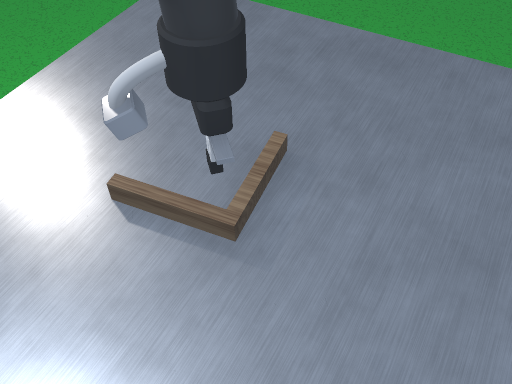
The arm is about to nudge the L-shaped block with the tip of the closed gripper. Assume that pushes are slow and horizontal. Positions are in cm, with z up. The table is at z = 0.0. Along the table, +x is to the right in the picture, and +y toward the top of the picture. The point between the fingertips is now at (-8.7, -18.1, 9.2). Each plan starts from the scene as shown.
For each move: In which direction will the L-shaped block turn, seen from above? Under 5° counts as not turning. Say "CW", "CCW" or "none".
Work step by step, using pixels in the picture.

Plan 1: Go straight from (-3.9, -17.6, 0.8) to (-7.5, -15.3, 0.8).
Center of mass: (214, 192)
Path: (265, 217) to (232, 202)
Looking along the push, its line passes 0.3 cm right of the center of mass.
That leaves almost no lever to turn it.
Answer: none

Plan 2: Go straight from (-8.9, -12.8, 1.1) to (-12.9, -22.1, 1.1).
Center of mass: (214, 192)
Path: (220, 184) to (177, 251)
The line of the push goes through the center of mass.
That leaves almost no lever to turn it.
Answer: none

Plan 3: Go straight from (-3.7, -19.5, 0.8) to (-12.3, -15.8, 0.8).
Center of mass: (214, 192)
Path: (267, 231) to (189, 205)
Looking along the push, its line passes 2.4 cm left of the center of mass.
Pushing on the left turns it clockwise.
Answer: CW
